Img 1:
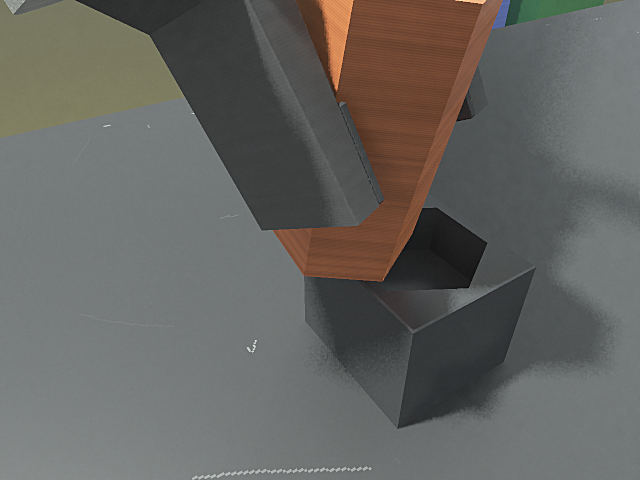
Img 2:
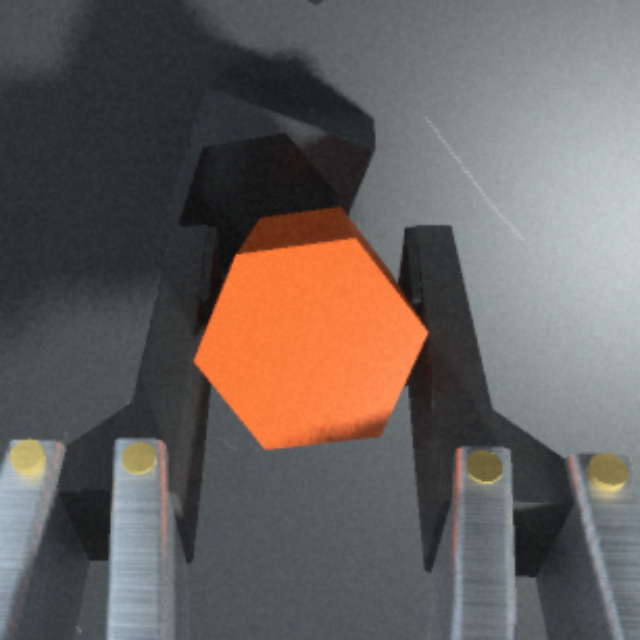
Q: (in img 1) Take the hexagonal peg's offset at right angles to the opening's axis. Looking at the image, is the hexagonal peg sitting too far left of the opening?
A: Yes
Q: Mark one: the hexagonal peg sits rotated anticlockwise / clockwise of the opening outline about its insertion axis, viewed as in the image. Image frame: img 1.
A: clockwise
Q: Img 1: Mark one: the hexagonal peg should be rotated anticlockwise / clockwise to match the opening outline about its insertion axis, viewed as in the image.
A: anticlockwise
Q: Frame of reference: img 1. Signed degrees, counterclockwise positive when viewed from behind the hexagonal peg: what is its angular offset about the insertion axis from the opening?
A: -2
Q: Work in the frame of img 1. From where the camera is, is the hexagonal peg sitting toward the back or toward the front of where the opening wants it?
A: front
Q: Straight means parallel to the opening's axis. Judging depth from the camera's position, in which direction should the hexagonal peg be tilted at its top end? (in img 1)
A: Away from the camera's position
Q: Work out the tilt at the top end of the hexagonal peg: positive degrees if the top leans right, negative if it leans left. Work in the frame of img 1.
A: +9°
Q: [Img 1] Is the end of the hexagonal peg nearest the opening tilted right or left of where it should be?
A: left
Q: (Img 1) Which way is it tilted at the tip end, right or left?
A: left
